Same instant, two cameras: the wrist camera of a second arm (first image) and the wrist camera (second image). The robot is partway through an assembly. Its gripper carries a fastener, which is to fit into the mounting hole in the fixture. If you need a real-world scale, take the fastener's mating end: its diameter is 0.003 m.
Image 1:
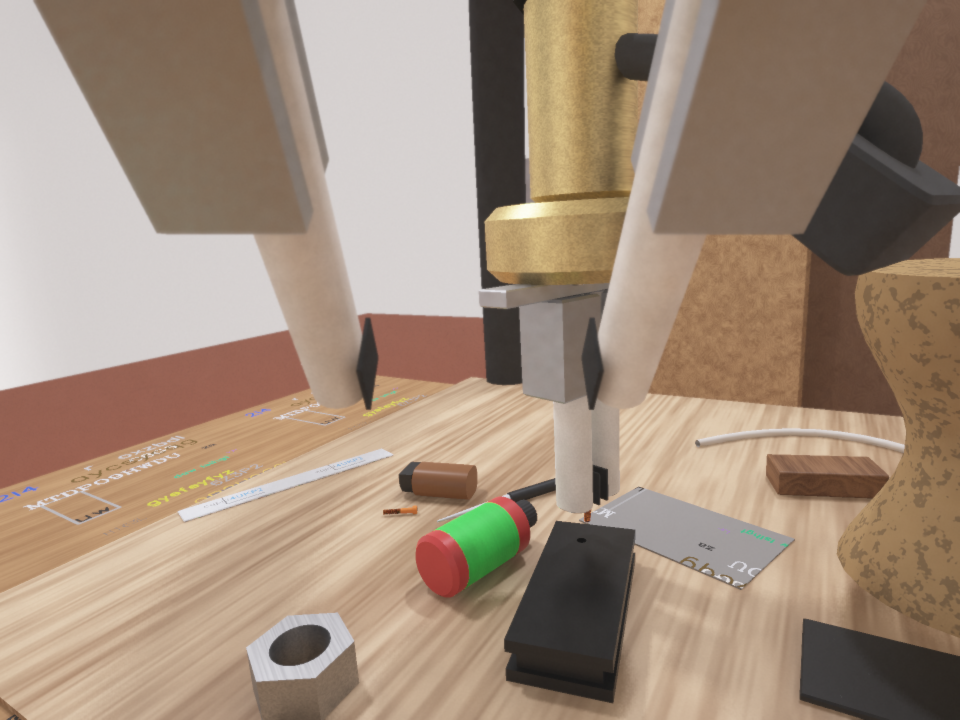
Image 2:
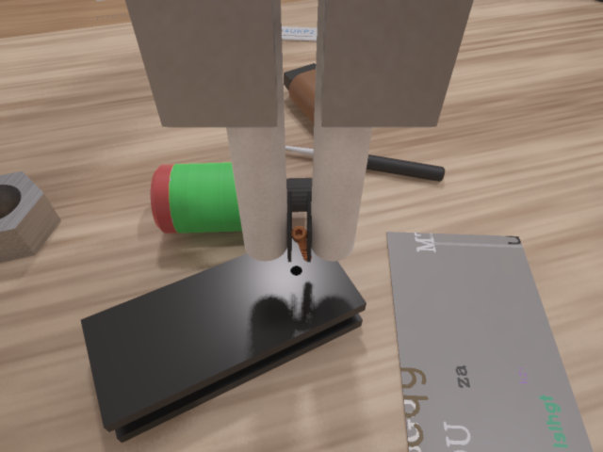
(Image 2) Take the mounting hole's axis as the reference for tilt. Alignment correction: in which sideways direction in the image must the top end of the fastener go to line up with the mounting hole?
Right
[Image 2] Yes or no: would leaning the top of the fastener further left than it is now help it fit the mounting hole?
no
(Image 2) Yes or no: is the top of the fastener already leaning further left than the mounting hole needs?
yes
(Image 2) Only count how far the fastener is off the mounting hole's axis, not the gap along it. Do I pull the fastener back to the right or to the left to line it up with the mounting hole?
left
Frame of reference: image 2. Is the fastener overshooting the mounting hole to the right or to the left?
right
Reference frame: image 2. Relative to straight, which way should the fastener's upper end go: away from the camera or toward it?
Its upper end should go away from the camera.
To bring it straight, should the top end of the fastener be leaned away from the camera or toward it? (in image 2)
Lean it 12.4 degrees away from the camera.
